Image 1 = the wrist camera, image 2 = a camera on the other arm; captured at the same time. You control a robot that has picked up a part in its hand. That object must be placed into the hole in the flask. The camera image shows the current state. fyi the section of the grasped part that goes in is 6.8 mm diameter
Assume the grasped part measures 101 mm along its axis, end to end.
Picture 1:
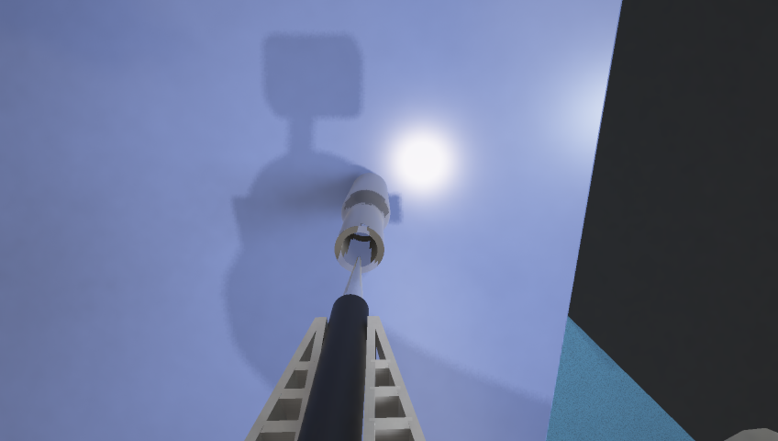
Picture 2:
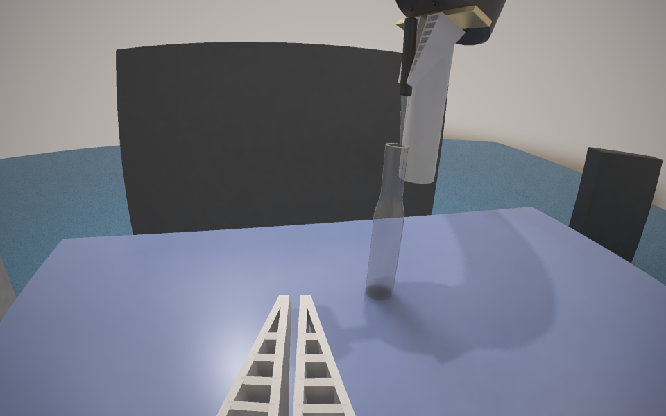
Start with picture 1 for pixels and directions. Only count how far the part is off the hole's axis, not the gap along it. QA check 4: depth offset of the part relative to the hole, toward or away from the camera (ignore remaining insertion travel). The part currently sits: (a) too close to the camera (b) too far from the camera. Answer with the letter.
b
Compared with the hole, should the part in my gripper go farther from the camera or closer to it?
It should go closer to the camera.
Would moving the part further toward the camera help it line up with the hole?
Yes
